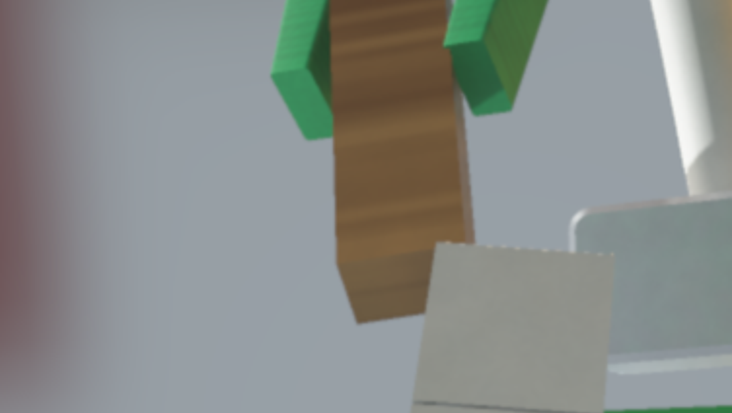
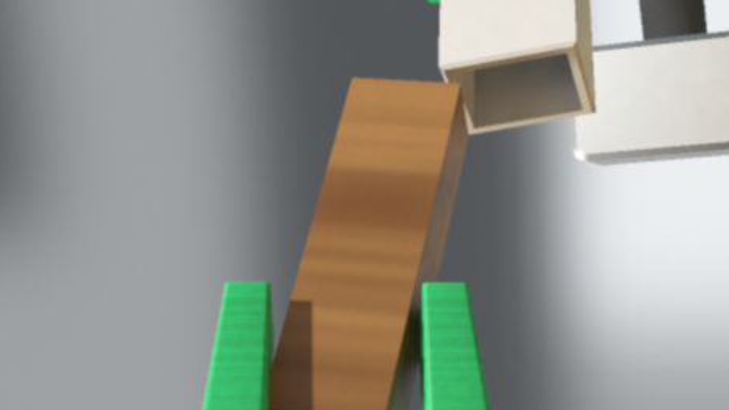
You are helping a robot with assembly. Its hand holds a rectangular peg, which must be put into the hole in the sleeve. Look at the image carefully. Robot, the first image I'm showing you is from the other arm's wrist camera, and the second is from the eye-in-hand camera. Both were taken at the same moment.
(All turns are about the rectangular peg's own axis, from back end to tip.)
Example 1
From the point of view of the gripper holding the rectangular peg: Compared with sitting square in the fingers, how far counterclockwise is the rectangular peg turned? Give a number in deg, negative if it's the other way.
+10.5

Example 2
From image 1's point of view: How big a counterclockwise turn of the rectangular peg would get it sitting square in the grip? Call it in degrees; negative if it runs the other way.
+10.5

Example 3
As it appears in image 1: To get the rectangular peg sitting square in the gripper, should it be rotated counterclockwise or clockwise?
Counterclockwise
